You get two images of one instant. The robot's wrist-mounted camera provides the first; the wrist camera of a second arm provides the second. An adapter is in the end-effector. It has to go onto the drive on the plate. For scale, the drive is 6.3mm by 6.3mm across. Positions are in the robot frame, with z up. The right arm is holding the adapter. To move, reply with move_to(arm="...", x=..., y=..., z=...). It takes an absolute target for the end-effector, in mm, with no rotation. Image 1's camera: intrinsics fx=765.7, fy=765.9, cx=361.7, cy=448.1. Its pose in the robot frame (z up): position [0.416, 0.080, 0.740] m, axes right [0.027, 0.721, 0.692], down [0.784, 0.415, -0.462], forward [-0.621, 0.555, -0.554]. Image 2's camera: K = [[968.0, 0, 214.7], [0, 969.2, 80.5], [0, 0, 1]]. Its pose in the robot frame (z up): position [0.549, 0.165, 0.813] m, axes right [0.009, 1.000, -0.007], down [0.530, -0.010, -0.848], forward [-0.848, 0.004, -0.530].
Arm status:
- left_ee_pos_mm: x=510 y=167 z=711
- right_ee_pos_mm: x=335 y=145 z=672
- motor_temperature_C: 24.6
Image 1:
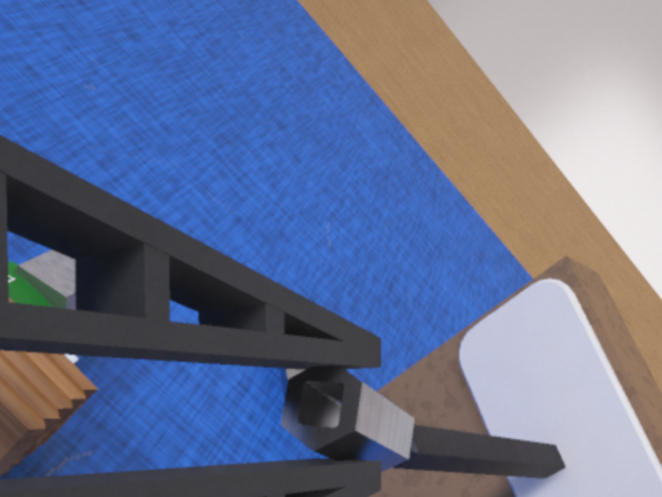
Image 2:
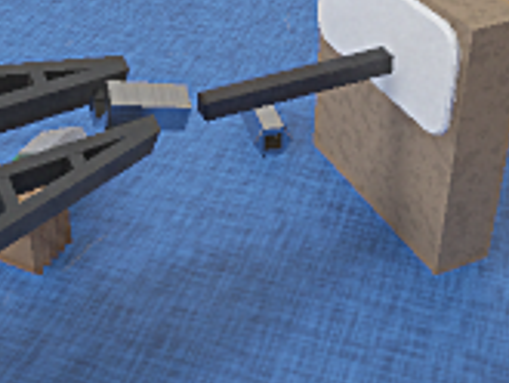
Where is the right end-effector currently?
x=335 y=145 z=672
